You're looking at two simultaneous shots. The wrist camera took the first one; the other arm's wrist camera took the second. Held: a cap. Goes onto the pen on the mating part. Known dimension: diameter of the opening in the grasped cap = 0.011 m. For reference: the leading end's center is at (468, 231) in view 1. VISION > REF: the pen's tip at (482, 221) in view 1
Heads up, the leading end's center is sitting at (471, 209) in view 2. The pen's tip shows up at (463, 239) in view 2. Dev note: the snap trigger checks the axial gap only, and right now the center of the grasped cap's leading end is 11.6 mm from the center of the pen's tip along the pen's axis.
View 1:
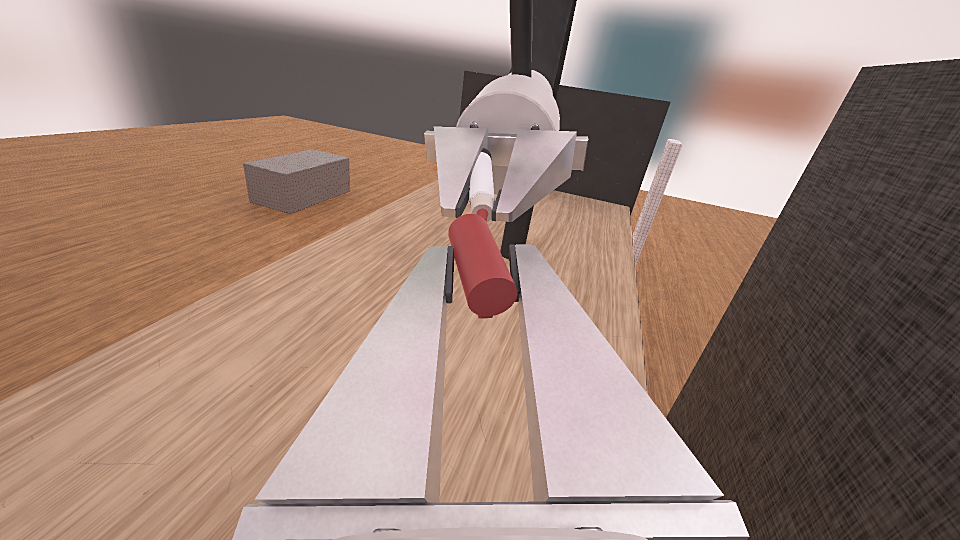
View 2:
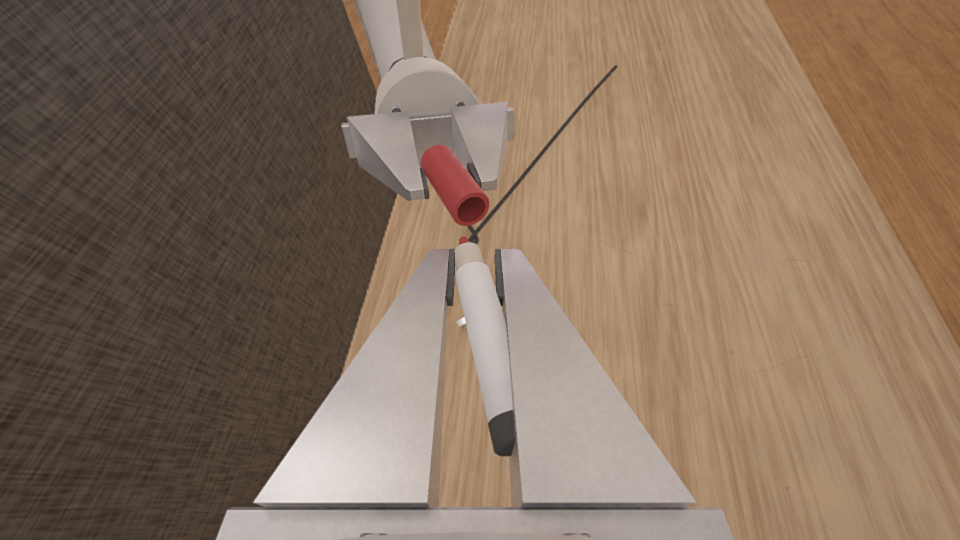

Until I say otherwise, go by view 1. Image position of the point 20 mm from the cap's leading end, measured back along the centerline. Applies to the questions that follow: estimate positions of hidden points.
(480, 264)

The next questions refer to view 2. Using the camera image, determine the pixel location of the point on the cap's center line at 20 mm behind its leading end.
(451, 181)

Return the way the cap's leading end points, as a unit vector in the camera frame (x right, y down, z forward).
[0.41, 0.67, -0.62]

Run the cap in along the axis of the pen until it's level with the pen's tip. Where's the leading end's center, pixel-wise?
(478, 231)

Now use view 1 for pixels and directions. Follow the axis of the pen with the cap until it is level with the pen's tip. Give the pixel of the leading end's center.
(468, 215)

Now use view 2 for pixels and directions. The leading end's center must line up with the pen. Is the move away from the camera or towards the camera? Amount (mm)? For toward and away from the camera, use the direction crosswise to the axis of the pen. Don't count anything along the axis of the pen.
1.7 mm away

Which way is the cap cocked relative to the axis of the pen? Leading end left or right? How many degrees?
12 degrees right

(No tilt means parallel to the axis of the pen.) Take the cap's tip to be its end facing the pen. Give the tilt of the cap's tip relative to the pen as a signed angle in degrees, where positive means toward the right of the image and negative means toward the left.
+12°

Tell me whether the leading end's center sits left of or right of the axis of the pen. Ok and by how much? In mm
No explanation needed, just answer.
5.7 mm right

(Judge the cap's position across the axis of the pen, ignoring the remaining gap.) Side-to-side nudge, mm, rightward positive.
-5.7 mm

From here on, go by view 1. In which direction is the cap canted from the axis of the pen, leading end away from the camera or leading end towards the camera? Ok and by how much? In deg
1 degree towards
